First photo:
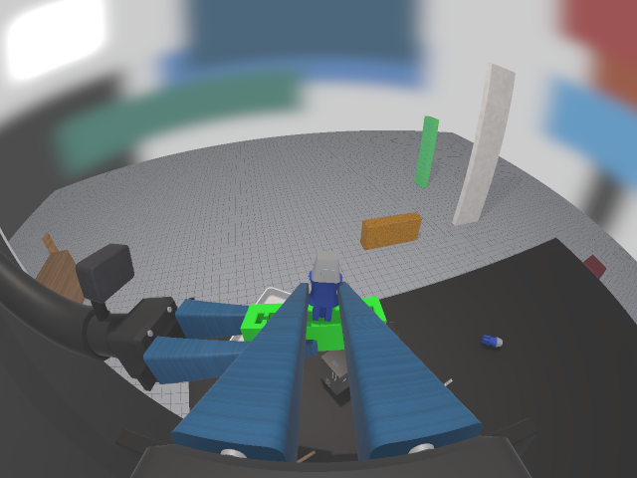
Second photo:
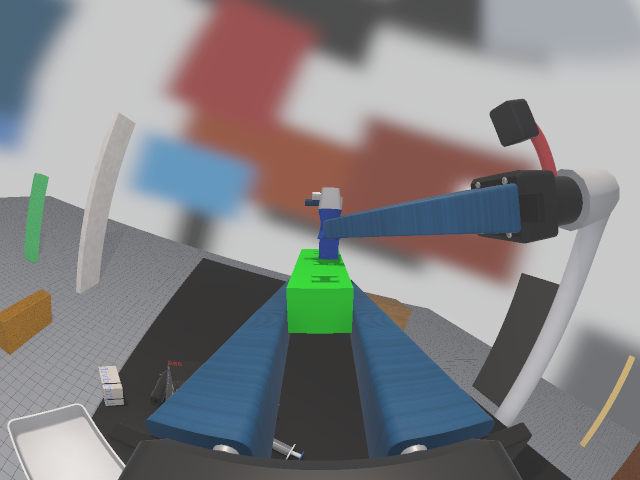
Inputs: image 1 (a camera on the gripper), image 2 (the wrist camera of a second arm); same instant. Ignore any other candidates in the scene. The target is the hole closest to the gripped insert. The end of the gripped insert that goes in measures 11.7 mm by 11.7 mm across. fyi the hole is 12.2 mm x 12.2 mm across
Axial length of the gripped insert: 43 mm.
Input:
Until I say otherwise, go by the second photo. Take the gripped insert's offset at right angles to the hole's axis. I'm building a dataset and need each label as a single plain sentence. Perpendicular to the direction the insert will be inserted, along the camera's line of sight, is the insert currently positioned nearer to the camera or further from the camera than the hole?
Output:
It is positioned further from the camera.
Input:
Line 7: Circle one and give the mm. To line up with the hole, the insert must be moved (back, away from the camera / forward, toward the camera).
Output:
Forward, toward the camera, 4.7 mm
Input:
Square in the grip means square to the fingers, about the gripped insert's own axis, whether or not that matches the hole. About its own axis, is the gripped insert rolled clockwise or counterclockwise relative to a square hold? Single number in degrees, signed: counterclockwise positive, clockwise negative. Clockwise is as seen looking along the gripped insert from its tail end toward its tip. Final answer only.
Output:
0
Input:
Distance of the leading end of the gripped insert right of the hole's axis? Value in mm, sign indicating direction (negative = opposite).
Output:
2.5
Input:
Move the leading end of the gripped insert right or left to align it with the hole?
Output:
Left
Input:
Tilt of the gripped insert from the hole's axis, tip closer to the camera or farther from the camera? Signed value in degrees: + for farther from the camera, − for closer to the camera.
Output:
-9
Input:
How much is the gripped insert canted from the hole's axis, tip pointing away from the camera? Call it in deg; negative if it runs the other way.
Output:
-9
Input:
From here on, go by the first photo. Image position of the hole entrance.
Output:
(314, 315)
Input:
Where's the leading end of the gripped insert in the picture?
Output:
(321, 315)
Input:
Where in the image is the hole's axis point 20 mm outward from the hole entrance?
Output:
(311, 289)
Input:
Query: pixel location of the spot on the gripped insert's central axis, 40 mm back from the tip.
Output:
(327, 260)
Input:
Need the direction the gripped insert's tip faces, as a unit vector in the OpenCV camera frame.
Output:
[-0.08, 0.93, 0.37]
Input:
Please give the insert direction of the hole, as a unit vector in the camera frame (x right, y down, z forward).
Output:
[0.08, 0.94, 0.33]
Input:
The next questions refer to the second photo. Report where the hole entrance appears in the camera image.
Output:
(324, 262)
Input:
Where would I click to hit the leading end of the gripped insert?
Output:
(328, 258)
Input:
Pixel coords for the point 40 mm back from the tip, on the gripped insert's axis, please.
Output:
(330, 194)
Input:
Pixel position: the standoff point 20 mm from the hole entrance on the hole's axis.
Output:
(324, 229)
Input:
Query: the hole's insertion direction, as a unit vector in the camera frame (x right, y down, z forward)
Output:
[0.00, 0.99, 0.14]
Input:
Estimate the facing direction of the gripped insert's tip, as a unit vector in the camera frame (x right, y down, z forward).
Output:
[-0.04, 1.00, -0.01]
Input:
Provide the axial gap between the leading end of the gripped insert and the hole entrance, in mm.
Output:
1.2 mm
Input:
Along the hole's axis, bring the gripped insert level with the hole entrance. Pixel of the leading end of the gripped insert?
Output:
(328, 260)
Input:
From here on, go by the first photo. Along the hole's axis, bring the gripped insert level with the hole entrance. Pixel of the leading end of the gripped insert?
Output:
(321, 317)
